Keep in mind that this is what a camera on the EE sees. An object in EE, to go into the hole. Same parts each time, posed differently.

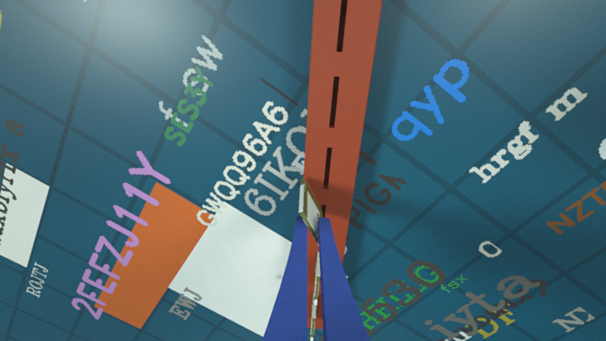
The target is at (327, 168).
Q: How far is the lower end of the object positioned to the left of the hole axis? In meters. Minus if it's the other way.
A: 0.008
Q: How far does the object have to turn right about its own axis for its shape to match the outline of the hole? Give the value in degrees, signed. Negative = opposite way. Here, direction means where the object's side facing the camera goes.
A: 29
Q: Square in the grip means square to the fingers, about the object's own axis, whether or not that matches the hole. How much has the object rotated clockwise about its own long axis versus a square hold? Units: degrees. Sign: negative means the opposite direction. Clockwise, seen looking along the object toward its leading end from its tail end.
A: -30
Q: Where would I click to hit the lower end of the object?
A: (311, 195)
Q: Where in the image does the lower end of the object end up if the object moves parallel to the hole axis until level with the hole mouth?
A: (311, 193)

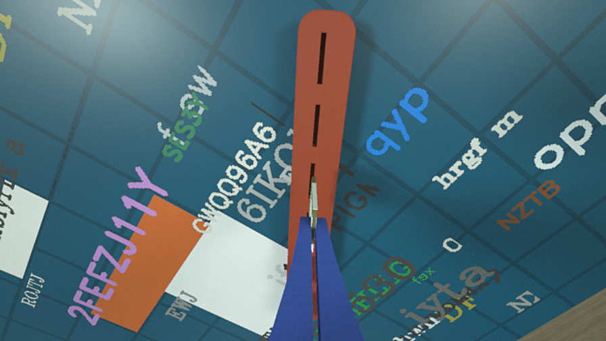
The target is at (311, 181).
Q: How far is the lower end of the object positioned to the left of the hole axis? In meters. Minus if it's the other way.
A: 0.000
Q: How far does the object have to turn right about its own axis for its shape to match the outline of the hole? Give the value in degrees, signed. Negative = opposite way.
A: 0
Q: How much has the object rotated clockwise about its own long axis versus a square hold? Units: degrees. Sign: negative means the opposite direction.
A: 0
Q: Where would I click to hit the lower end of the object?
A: (312, 195)
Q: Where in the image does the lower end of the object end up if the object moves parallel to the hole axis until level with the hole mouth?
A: (311, 181)

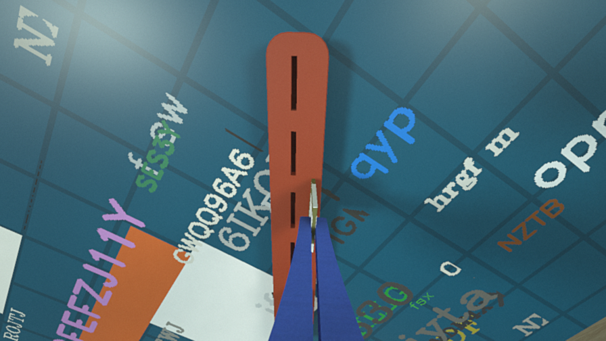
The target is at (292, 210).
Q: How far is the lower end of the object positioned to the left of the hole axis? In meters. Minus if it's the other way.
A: -0.011
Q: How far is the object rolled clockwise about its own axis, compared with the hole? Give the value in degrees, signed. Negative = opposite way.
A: 2
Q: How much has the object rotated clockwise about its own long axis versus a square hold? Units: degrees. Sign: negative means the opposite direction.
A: 0
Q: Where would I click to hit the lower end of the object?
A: (311, 197)
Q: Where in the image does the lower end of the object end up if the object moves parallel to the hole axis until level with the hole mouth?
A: (311, 197)
